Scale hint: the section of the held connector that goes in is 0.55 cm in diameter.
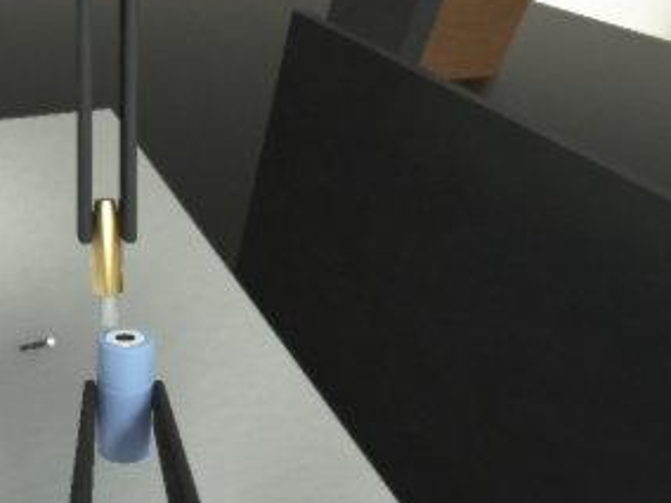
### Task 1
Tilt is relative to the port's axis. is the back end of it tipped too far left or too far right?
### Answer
left
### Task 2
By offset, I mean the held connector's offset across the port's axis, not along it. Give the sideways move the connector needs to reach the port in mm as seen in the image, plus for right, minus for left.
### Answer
+5 mm
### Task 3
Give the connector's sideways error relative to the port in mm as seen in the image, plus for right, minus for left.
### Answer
-5 mm
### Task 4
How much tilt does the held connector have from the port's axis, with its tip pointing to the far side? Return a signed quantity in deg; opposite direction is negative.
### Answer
-1
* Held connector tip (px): [108, 326]
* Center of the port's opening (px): [124, 337]
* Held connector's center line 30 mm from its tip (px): [105, 227]
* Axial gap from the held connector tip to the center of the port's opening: 3 mm
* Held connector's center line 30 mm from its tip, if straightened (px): [109, 227]
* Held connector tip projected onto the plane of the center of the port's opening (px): [108, 336]
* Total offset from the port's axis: 5 mm
